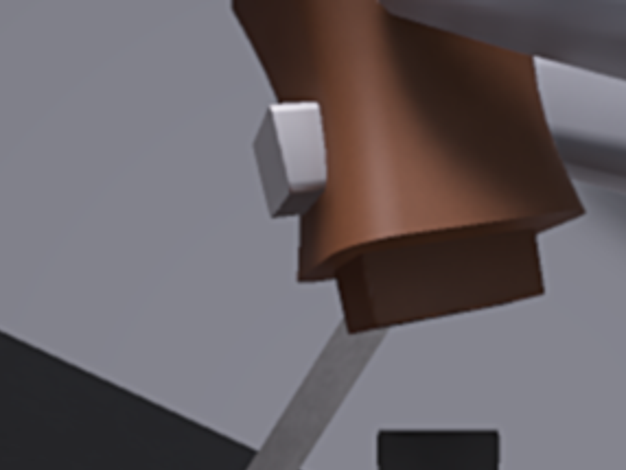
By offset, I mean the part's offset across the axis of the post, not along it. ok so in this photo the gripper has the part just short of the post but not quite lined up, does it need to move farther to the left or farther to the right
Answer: farther to the left

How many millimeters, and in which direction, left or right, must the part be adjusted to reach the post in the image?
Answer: 1 mm, left

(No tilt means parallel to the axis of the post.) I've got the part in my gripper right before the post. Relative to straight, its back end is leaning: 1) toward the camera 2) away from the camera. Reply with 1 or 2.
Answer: 2

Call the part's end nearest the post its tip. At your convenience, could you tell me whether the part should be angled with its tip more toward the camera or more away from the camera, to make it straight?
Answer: Away

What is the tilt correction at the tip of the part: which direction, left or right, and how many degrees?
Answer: Left, 11.3°

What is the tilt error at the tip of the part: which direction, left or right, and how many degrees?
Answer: Right, 11.3°
